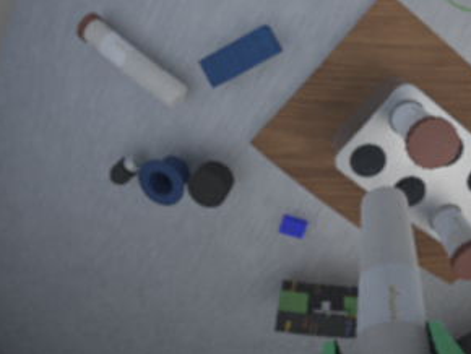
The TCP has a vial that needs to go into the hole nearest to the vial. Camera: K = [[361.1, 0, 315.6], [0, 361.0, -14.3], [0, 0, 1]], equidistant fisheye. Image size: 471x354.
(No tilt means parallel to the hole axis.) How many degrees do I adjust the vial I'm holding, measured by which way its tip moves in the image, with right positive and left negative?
-8.3°
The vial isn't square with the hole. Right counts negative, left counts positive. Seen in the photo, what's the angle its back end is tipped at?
8.3°
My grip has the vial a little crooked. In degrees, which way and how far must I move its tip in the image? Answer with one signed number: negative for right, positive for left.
8.3°
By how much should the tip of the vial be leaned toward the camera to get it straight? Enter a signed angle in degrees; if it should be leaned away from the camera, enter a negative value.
-7.0°
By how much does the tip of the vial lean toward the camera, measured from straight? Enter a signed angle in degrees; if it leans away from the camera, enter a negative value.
7.0°
